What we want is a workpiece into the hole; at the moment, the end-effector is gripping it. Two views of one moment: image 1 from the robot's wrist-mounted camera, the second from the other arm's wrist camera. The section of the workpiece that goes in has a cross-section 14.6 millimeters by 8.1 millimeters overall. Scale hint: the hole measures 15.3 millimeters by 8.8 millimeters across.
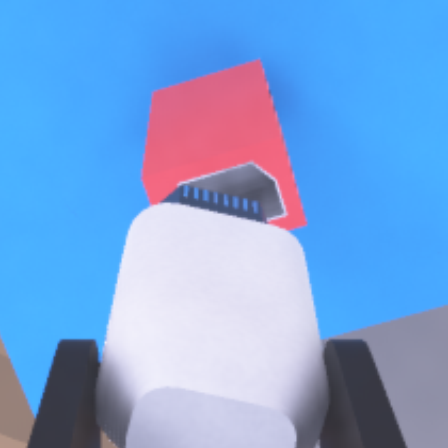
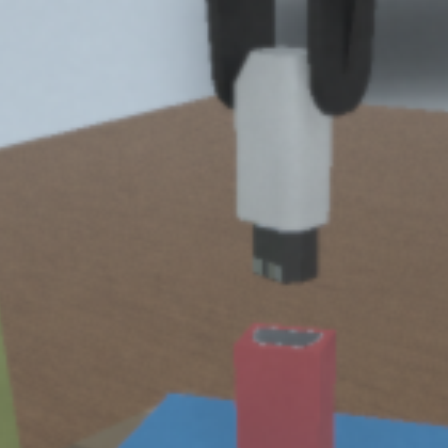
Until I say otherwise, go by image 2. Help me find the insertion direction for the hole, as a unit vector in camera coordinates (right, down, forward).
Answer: [0.09, 0.88, 0.47]

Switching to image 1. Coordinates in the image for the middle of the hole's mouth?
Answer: (224, 201)

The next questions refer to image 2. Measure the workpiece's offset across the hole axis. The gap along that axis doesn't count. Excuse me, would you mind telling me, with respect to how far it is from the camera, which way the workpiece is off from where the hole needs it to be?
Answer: Too near the camera

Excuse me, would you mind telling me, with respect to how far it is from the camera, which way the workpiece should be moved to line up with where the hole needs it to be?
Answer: Farther from the camera

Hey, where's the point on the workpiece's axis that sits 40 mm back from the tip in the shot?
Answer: (283, 86)

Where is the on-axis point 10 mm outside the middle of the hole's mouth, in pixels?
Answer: (284, 297)

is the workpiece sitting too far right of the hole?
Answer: no

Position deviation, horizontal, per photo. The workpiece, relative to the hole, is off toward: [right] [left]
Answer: Left

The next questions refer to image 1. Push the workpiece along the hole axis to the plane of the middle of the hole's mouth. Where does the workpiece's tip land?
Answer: (210, 174)

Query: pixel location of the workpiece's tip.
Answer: (213, 221)

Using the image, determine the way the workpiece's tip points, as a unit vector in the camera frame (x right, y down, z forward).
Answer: [0.02, -0.33, 0.94]

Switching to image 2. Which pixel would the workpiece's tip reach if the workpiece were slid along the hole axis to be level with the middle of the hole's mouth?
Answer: (282, 345)

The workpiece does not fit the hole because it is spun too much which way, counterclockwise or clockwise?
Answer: clockwise

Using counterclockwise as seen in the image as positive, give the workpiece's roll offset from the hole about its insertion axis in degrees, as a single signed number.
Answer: -31

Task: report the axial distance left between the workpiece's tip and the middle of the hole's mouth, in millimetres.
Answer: 17.0 mm

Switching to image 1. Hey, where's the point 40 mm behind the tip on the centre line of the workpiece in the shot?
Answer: (211, 397)

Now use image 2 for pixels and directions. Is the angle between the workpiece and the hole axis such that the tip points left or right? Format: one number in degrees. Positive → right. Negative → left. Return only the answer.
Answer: -1

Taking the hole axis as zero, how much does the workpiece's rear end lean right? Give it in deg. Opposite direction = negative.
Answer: 1

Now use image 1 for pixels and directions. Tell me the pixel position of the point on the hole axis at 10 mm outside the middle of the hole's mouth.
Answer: (227, 229)

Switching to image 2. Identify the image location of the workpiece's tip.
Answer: (281, 274)

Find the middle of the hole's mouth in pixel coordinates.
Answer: (285, 337)

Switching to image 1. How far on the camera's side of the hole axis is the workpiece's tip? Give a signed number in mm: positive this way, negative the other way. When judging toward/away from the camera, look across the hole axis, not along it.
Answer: 4.2

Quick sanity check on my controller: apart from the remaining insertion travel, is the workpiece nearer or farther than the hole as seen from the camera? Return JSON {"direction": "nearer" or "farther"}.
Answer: {"direction": "nearer"}
